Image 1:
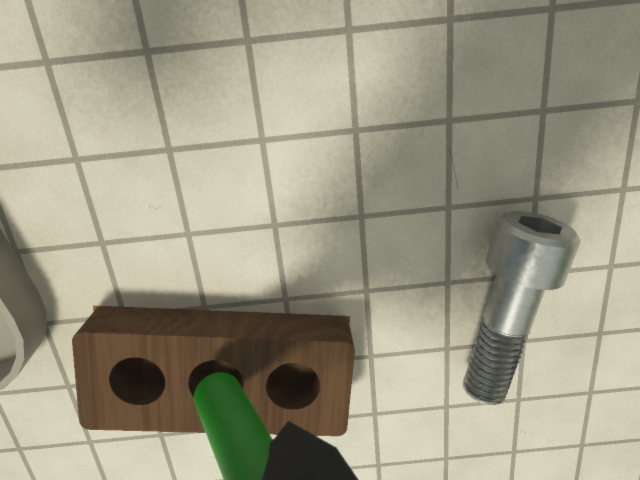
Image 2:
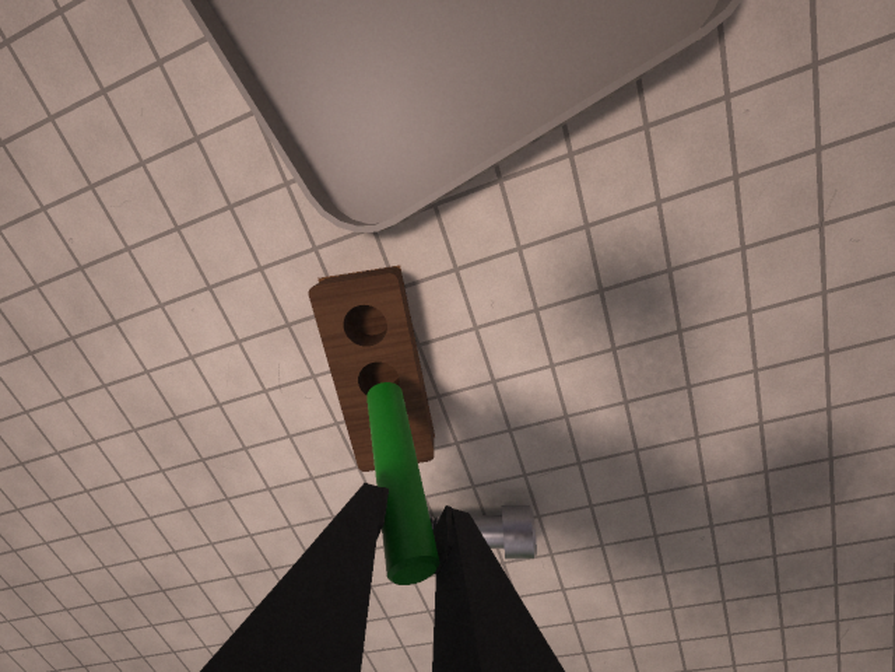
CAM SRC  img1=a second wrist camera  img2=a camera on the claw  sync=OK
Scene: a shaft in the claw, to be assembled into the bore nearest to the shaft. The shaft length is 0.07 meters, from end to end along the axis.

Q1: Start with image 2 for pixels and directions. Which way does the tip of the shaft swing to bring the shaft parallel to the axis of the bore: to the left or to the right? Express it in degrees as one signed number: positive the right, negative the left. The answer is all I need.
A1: 17
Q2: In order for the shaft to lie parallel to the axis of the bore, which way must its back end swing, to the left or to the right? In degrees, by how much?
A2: 17 deg left
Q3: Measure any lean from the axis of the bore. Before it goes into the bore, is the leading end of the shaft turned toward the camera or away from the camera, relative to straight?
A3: toward
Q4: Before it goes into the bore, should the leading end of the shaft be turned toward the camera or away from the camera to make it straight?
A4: away
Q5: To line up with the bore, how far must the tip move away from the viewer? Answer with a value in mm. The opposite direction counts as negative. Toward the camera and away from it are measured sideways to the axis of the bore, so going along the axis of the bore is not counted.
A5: 0.0
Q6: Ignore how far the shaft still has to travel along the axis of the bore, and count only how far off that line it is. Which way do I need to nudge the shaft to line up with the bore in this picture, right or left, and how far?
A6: Left, 3.6 mm
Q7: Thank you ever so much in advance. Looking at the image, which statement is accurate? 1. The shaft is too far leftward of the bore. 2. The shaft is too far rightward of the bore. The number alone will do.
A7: 2
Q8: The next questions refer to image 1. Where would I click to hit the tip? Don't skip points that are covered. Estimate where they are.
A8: (216, 393)
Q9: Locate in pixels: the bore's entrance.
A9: (215, 384)
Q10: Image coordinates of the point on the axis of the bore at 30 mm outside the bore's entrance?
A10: (200, 446)
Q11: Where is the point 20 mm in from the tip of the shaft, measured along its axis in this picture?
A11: (231, 423)
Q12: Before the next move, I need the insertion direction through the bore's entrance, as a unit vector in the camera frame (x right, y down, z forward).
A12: [-0.04, -0.31, 0.95]
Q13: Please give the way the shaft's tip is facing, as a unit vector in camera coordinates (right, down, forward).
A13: [-0.38, -0.16, 0.91]
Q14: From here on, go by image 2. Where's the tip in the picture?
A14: (384, 393)
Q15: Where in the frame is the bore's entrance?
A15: (378, 381)
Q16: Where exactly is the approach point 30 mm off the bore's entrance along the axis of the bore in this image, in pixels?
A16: (368, 416)
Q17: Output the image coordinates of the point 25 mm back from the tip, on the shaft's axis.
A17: (392, 441)
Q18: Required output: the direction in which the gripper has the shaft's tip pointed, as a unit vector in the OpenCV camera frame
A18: [-0.25, -0.58, 0.78]
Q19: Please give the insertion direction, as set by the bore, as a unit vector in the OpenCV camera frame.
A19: [-0.04, -0.31, 0.95]
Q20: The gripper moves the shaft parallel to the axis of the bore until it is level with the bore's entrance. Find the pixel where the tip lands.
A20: (387, 383)
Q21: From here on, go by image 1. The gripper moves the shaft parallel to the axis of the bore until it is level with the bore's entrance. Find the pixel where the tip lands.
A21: (221, 375)
